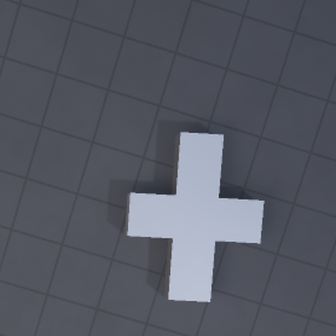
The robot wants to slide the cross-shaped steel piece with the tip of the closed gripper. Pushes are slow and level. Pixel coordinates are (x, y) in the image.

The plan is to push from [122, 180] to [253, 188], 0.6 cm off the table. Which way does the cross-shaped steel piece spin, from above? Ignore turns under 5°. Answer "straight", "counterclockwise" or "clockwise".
clockwise
